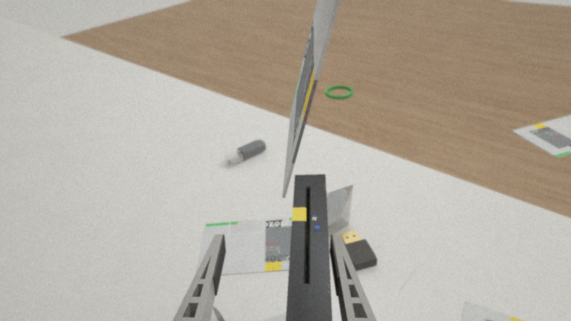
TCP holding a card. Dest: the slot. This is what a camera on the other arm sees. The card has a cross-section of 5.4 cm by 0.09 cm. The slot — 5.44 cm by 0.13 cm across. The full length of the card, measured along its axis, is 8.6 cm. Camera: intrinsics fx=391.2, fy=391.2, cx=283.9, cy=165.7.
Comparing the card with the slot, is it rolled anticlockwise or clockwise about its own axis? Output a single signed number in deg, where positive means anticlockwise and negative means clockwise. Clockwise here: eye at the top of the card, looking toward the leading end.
0
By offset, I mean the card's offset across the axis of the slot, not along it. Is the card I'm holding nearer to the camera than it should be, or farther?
It's nearer than it should be.
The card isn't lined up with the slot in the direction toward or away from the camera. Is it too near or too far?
Too near
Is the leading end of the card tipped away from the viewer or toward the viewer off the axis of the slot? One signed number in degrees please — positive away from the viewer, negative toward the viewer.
1
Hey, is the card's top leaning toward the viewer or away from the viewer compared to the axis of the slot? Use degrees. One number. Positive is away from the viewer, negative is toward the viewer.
-1
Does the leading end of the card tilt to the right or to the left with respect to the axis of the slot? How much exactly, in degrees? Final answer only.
16 deg left
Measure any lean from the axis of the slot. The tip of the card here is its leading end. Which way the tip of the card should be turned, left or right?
It should be turned to the right.
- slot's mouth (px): [307, 228]
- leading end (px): [288, 147]
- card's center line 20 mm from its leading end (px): [301, 94]
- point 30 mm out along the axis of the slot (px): [304, 168]
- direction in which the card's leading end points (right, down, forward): [-0.21, 0.79, 0.58]
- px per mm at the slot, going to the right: 2.4
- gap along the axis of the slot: 42.1 mm
